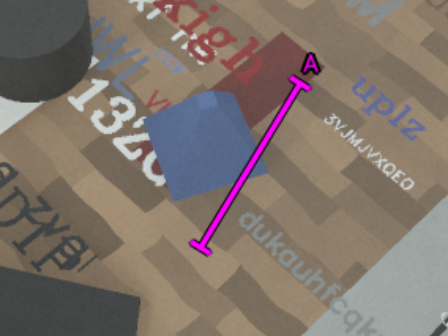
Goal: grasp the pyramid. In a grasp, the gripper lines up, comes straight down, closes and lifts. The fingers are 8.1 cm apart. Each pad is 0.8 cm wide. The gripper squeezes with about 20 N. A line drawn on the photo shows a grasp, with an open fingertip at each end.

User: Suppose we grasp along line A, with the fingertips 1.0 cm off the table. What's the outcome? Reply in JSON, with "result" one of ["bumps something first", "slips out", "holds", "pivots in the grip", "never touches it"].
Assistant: {"result": "slips out"}
